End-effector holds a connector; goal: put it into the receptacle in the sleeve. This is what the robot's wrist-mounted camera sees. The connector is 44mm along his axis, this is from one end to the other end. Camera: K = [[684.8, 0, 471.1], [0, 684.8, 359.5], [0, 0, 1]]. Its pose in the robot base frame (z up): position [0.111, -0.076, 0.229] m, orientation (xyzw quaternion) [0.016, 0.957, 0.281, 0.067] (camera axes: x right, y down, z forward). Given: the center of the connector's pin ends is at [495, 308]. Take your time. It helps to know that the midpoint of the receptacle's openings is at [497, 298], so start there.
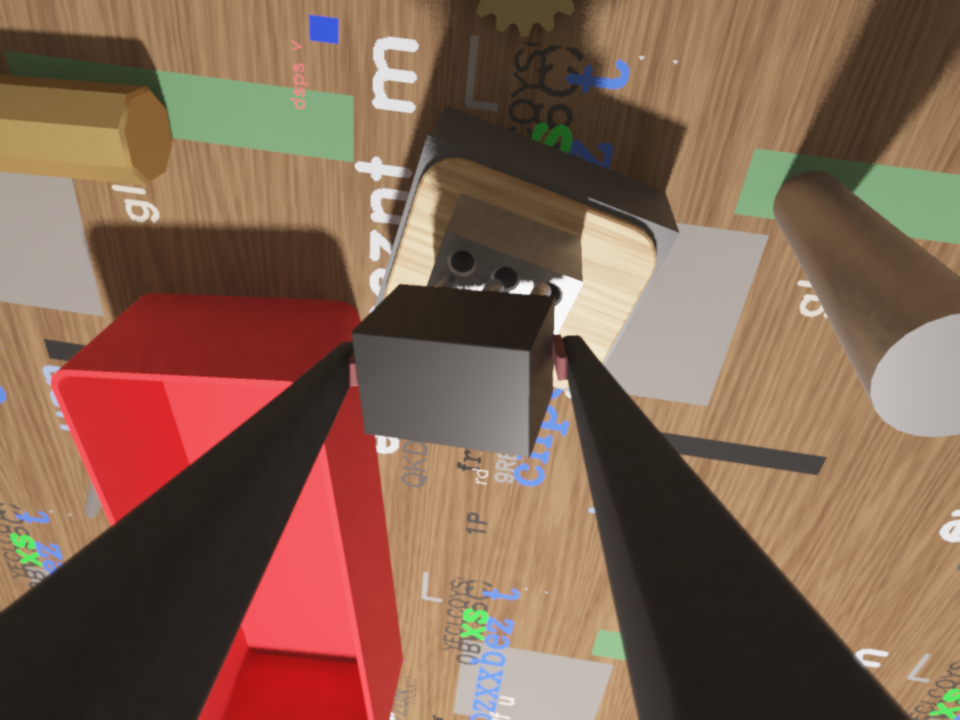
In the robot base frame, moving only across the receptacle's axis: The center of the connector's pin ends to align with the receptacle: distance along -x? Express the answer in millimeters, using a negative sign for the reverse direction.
0.1
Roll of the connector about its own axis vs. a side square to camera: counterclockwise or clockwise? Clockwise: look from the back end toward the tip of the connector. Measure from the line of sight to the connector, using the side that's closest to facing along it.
Counterclockwise
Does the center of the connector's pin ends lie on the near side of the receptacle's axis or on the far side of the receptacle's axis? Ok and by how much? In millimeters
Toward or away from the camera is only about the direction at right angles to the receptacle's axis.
0.4 mm to the far side
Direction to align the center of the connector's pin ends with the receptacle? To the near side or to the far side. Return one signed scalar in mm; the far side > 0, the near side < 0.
-0.4
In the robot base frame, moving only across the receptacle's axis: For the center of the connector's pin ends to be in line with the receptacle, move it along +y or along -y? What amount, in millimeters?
0.4 mm -y
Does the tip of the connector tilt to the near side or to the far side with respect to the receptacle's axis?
Far side
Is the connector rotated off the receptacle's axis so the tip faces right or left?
Right
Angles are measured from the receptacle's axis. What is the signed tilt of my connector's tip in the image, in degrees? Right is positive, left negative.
10°
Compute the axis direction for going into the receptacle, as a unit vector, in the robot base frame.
[0.00, 0.00, -1.00]
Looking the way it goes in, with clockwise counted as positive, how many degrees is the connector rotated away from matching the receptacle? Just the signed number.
-22
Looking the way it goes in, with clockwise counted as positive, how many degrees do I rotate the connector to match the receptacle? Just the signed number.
+22
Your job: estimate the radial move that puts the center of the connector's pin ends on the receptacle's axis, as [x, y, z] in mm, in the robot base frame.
[-0.1, -0.4, 0.0]
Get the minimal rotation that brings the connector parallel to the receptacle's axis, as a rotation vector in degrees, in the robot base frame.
[-5, -9, 0]
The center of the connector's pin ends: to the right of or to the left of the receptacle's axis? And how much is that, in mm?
0.0 mm
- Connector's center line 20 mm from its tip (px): [473, 343]
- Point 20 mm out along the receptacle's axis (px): [490, 336]
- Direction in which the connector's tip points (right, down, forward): [0.28, -0.46, 0.84]
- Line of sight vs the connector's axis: 28°
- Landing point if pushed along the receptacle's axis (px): [497, 299]
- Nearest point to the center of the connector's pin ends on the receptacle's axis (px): [495, 307]
